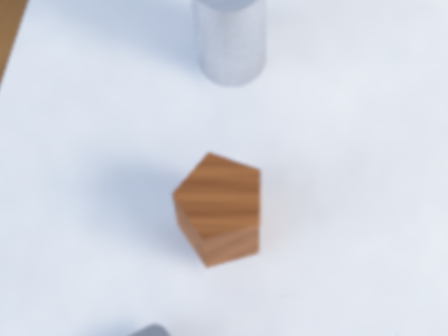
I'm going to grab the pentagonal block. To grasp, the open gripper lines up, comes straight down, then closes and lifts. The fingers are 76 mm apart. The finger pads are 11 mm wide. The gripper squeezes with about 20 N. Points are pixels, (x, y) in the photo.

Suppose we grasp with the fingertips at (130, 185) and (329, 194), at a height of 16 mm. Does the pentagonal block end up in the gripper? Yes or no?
Yes
